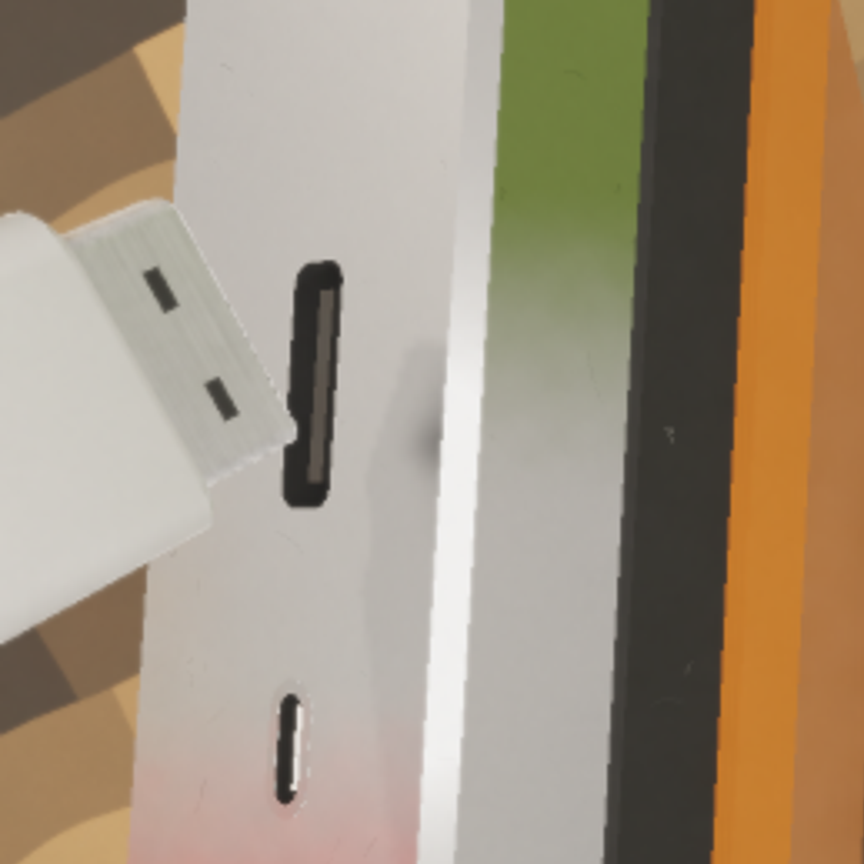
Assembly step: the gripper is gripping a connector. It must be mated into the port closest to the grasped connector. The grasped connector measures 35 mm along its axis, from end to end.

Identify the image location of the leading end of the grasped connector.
(223, 322)
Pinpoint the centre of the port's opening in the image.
(312, 384)
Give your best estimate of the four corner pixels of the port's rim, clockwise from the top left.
(296, 263), (344, 258), (328, 509), (280, 508)
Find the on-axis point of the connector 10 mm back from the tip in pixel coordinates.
(91, 384)
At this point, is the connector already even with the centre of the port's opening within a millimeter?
No
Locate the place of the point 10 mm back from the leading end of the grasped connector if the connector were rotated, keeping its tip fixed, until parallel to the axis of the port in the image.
(83, 301)
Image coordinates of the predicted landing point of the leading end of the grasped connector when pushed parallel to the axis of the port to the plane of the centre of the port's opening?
(364, 342)
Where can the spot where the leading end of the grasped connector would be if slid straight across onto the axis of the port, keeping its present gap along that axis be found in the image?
(169, 367)
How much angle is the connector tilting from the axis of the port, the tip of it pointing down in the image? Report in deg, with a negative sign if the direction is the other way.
-34
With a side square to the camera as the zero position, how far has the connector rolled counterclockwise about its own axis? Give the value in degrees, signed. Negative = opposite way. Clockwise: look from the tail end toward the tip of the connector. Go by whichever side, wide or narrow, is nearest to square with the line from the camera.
-10
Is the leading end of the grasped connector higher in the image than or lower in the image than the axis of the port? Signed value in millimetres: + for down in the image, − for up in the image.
-3.8
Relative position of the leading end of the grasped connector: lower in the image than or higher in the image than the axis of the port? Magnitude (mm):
3.8 mm higher
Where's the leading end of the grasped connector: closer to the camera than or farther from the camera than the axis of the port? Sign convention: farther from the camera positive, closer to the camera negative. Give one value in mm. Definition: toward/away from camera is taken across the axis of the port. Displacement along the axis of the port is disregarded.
-5.9
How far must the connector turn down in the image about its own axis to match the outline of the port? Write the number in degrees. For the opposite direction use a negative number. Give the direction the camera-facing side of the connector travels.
0
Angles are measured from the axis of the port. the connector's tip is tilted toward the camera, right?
yes
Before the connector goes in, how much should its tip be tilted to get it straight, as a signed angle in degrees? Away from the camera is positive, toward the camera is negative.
+5°
